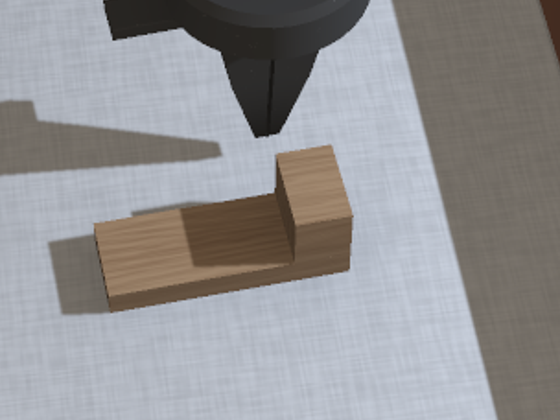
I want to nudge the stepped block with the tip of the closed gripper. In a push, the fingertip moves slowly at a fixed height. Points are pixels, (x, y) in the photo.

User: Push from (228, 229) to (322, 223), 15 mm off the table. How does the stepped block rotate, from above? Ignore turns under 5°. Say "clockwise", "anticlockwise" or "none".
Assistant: none
